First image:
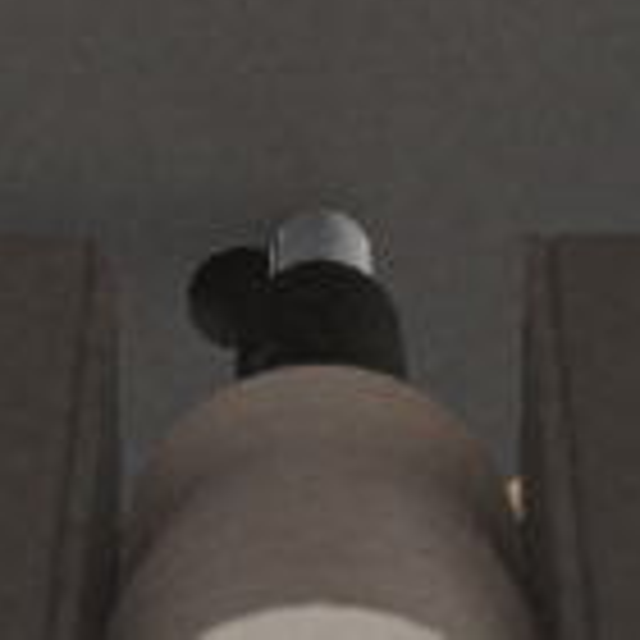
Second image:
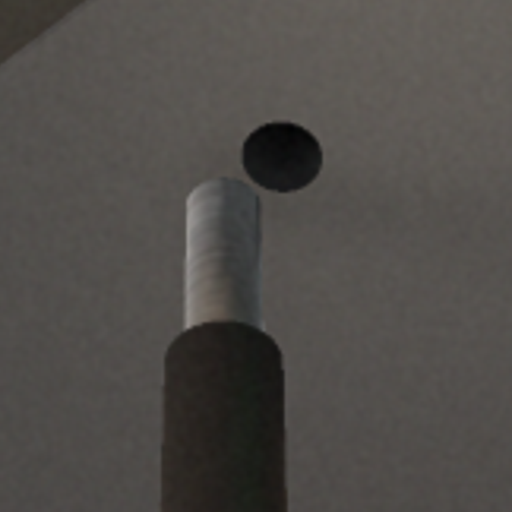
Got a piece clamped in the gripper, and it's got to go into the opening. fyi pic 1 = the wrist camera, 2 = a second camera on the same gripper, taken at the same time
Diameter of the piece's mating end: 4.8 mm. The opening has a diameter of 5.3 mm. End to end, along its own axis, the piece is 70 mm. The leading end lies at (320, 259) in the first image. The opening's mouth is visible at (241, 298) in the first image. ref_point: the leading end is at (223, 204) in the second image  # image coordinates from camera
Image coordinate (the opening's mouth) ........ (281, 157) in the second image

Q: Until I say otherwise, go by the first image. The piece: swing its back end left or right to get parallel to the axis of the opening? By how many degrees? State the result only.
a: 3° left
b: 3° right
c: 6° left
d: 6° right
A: b
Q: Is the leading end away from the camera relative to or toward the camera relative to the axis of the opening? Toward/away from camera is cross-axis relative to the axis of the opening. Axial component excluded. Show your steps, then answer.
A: The first image: leading end at (320, 259), opening at (241, 298)
The second image: leading end at (223, 204), opening at (281, 157)
Let g be the gap along the axis, d the offset away from the first image's camera, and s the offset to the right in the first image
s ≈ 4.0 mm
In the first image it looks -1.3 mm out along the axis: 0.42 g + 0.91 d - 0.02 s = -1.3
In the second image it looks 3.5 mm out along the axis: 0.5 g - 0.84 d + 0.2 s = 3.5
Solving: g = 1.8 mm, d = -2.2 mm
Answer: toward
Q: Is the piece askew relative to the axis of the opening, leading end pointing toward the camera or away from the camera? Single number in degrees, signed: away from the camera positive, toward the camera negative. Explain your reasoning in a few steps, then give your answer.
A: If it were straight, the piece would be seen about 24° from end-on
It's seen about 14° from end-on
Its back end leans 24 - 14 = 10° toward the camera, so its leading end points away from the camera
Answer: 10
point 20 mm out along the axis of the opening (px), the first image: (268, 499)
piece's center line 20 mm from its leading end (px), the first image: (320, 376)
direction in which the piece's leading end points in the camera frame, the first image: [0.00, -0.01, 1.00]
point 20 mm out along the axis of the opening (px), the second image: (262, 328)
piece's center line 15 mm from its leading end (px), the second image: (223, 368)
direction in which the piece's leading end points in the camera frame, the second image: [0.00, -0.59, 0.80]
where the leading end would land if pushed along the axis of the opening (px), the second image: (225, 190)
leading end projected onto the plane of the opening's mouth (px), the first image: (317, 244)
